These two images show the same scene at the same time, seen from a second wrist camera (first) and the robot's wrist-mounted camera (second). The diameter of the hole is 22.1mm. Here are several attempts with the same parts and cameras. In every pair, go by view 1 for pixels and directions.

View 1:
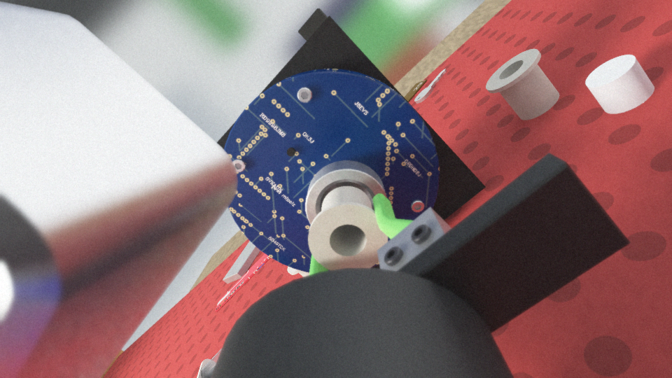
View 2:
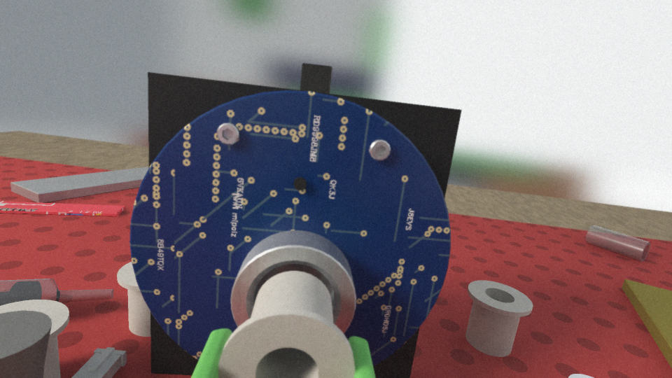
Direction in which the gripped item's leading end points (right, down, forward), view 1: [0.01, -0.39, 0.92]

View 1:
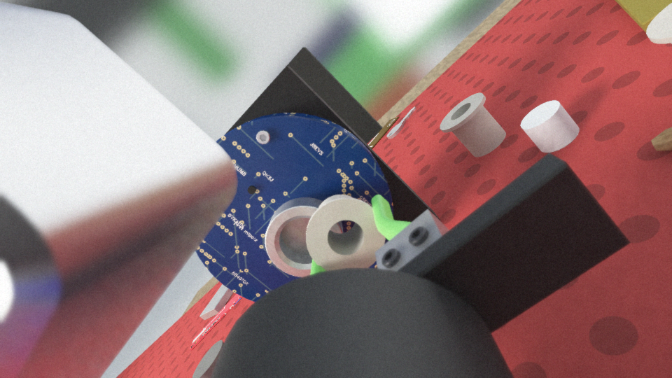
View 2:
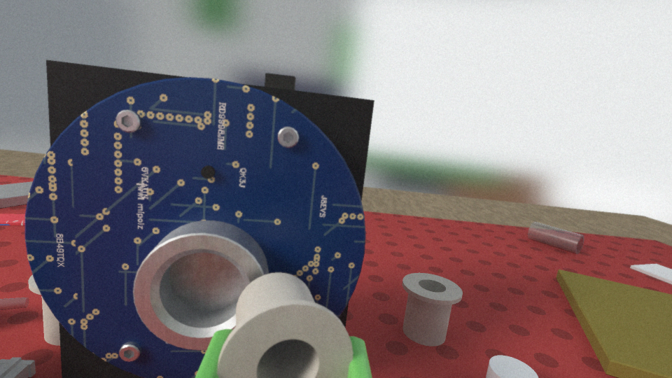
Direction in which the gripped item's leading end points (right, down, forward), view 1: [-0.06, -0.18, 0.98]

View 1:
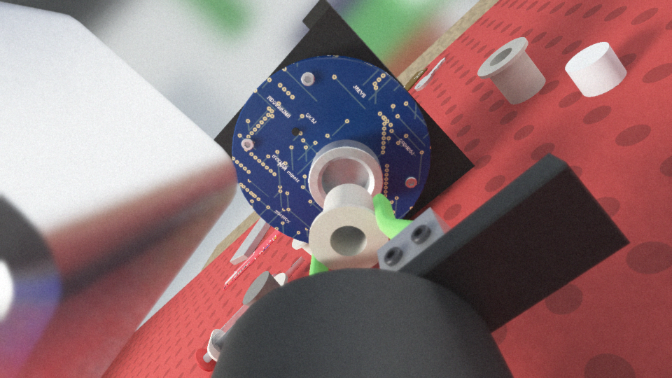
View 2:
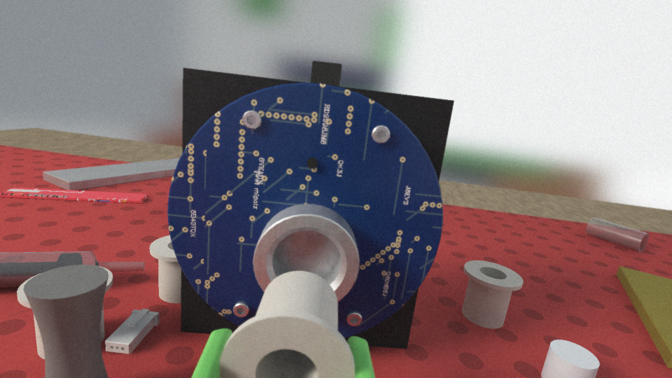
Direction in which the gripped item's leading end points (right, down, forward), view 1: [0.04, -0.45, 0.89]

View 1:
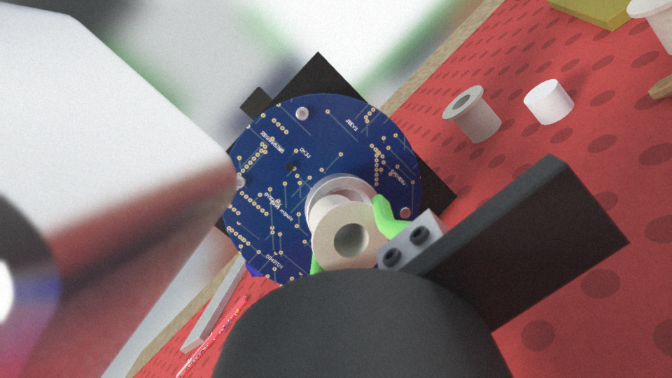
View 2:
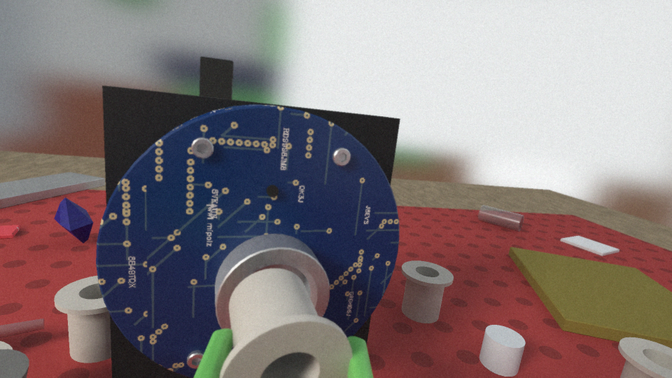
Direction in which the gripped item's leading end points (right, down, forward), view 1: [-0.26, -0.23, 0.94]
